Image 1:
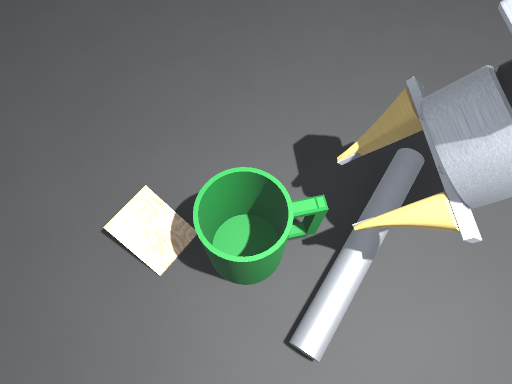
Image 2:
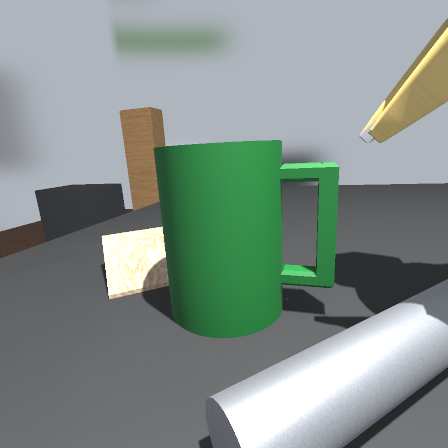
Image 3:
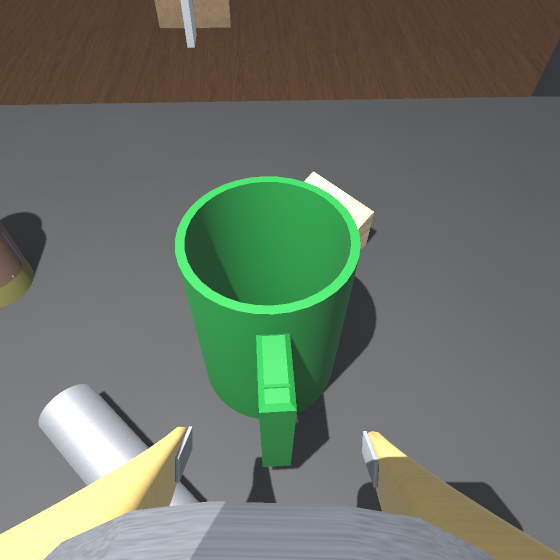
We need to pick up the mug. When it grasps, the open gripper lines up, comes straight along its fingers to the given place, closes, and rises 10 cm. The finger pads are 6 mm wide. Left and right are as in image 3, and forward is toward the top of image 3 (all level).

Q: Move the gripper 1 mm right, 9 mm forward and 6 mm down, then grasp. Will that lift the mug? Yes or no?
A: No

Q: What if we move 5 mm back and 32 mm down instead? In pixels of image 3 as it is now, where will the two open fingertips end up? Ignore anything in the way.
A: [205, 485] and [348, 488]

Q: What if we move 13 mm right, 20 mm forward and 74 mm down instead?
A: [251, 445] and [359, 448]

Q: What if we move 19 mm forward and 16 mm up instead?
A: [192, 349] and [363, 353]

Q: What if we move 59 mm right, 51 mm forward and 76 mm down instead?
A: [349, 381] and [446, 384]

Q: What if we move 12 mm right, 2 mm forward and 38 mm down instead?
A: [243, 466] and [377, 469]

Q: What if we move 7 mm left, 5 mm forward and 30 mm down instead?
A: [185, 451] and [325, 455]
